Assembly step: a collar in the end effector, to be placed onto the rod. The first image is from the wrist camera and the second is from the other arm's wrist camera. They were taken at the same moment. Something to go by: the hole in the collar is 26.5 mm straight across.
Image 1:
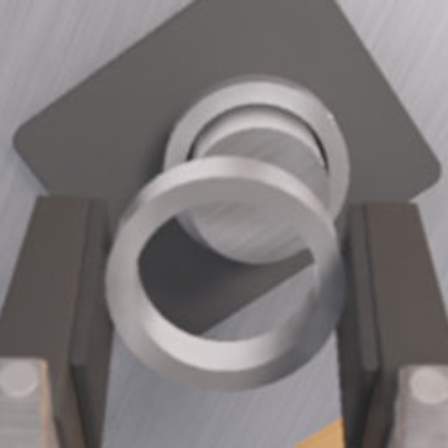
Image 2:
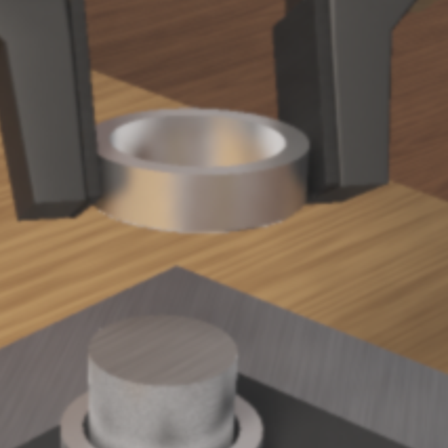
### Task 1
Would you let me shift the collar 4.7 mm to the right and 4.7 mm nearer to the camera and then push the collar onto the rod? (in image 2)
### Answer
No. That move goes the wrong way. Tilt the collar's rear end 4 deg nearer to the camera, pivoting on its leading end. Shift the collar 4.7 mm to the left and 4.7 mm nearer to the camera. Then guide it straight on.
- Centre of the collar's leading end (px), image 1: (226, 264)
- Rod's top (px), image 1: (259, 196)
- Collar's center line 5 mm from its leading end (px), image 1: (226, 278)
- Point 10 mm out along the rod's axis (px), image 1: (261, 214)
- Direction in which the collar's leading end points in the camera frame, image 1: [0.00, -0.41, 0.91]
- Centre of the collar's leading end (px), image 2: (196, 195)
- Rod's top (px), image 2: (162, 349)
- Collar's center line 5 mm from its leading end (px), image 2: (197, 163)
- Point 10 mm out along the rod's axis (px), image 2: (163, 292)
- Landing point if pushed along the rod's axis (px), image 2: (192, 336)
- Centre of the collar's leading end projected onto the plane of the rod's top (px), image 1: (225, 215)

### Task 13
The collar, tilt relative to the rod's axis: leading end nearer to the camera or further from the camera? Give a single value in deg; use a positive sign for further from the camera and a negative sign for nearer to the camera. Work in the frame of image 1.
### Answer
-4

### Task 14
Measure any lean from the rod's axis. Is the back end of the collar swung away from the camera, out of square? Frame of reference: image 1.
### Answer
Yes
